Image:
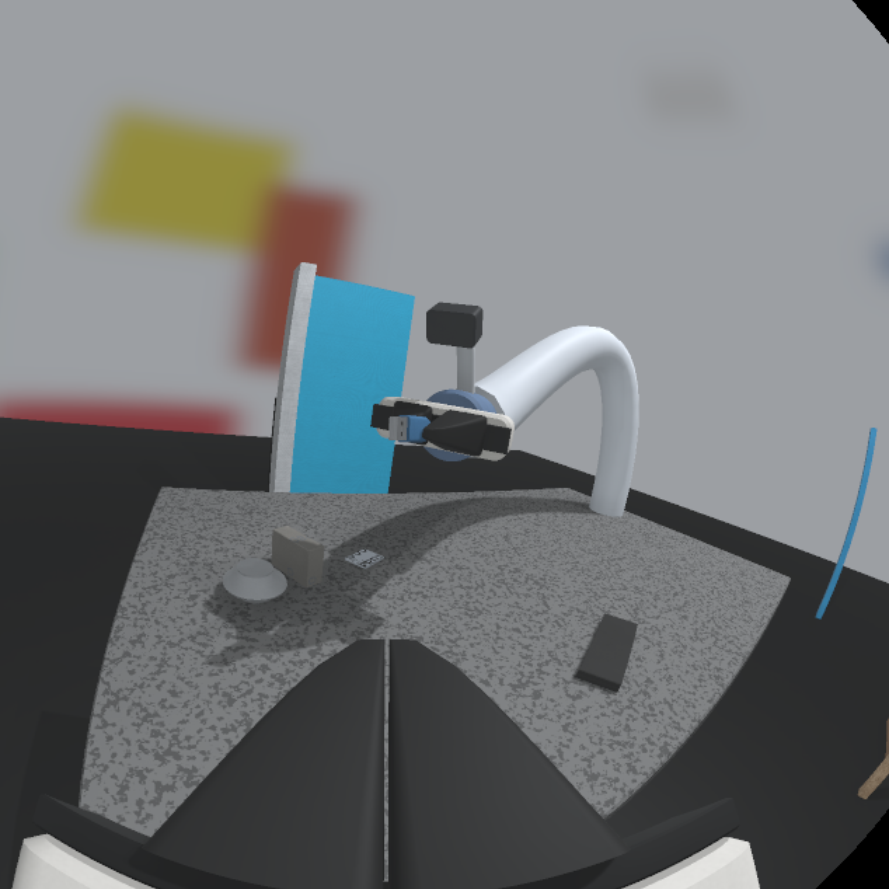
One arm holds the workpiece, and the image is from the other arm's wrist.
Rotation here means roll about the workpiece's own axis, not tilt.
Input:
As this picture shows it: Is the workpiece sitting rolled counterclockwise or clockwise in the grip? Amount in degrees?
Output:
9° counterclockwise
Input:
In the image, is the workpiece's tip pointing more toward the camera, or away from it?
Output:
Toward
